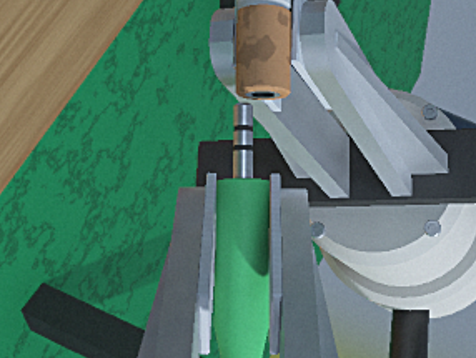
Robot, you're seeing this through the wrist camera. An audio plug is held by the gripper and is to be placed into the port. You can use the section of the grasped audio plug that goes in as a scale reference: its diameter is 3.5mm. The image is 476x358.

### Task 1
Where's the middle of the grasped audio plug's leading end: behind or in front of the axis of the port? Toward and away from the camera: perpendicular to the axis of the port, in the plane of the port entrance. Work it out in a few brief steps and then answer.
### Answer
Tip at (243, 103), port at (262, 94)
Gap along the axis ≈ 0.6 mm
Pushed straight in, it lands at (243, 100)
Its miss has a component of 5.9 px away from the viewer
Scale that way ≈ 1.26 px/mm
Offset = 5.9 / 1.26 = 4.7 mm
Final answer: Behind

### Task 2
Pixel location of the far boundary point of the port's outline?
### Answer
(262, 97)

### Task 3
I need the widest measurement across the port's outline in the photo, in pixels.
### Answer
24 px

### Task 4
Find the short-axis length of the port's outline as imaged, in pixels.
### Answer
5 px

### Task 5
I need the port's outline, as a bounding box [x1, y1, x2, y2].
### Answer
[250, 91, 274, 97]

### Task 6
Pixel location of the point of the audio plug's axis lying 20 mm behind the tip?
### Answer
(242, 215)

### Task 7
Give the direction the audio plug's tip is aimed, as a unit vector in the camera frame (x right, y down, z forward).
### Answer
[0.00, -0.98, 0.20]

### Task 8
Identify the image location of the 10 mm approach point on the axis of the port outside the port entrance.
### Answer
(262, 150)

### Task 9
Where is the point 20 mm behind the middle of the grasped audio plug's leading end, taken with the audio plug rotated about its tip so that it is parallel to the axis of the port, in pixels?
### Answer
(241, 215)

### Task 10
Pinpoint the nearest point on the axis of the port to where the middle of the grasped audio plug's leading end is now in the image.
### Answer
(262, 98)
